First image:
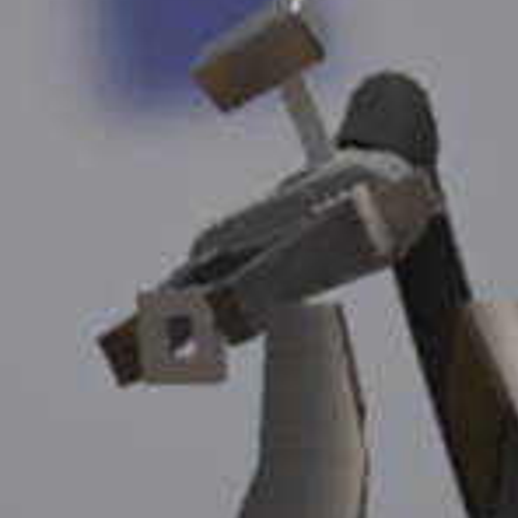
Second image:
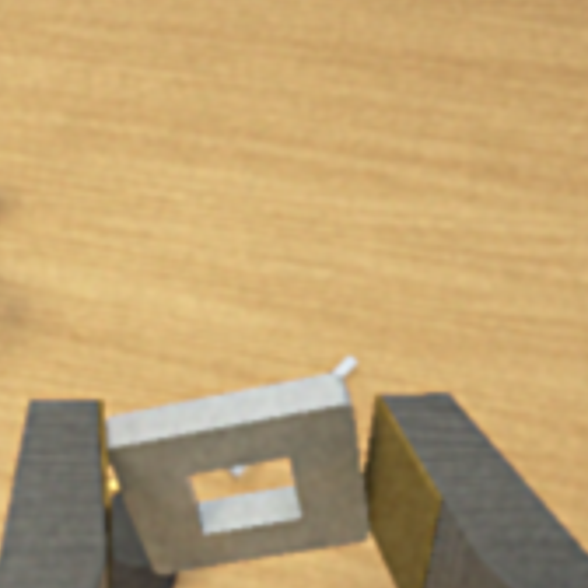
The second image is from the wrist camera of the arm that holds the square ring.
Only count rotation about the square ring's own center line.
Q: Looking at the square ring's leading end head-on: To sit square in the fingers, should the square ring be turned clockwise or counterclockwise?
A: counterclockwise
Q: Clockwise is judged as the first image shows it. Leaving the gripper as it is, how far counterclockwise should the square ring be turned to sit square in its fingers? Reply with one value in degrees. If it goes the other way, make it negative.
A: 15
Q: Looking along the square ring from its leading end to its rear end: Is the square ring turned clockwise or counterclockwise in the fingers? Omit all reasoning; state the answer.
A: clockwise
